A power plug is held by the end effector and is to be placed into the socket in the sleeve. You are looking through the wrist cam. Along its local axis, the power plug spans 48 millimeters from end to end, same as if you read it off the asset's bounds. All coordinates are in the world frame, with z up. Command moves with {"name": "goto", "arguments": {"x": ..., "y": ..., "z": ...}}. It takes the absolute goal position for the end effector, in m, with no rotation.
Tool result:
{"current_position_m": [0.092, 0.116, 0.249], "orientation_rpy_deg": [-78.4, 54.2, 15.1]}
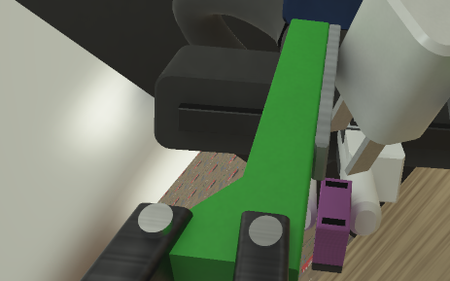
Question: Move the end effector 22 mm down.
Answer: {"name": "goto", "arguments": {"x": 0.092, "y": 0.116, "z": 0.227}}
